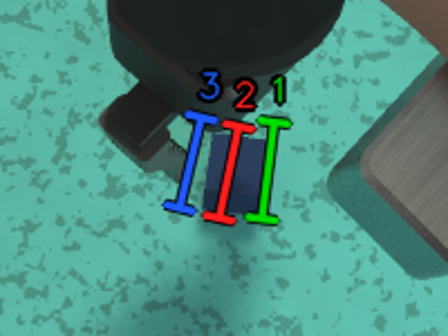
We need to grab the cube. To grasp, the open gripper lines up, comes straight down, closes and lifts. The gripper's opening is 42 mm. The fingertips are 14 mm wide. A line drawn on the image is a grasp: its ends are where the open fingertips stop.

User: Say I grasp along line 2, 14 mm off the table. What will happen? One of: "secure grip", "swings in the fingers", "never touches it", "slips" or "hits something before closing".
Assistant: secure grip
